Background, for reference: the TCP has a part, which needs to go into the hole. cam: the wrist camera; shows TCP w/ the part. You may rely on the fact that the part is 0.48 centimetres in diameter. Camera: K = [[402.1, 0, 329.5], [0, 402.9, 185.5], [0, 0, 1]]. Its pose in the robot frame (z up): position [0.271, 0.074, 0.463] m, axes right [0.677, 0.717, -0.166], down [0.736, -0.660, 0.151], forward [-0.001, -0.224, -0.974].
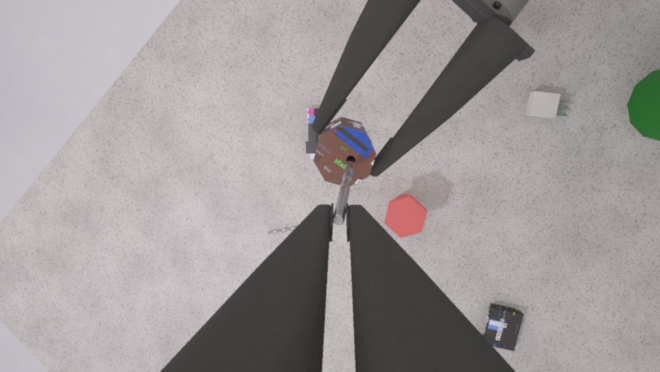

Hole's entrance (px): [350, 160]
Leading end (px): [350, 162]
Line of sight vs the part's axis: 19°
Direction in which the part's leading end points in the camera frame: [0.12, -0.38, 0.92]
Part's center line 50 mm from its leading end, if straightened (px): [353, 190]
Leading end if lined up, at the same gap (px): [350, 160]
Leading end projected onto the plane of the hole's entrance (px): [350, 162]
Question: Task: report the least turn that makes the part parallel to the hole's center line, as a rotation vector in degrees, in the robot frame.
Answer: [-7, 0, 1]
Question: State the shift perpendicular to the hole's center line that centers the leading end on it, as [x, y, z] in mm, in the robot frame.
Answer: [-1.0, 1.1, 0.2]
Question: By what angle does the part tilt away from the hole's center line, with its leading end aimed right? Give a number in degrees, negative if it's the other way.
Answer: 5
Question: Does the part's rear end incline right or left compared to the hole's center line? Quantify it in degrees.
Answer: Left, 5°
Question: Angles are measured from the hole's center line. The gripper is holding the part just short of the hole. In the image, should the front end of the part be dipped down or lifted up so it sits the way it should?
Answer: down
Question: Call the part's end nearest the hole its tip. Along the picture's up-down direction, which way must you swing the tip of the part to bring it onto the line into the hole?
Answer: Downward
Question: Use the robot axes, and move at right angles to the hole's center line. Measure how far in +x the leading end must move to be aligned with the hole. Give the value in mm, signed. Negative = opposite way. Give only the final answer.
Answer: -1
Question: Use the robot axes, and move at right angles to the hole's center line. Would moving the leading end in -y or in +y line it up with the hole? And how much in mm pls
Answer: +y, 1 mm
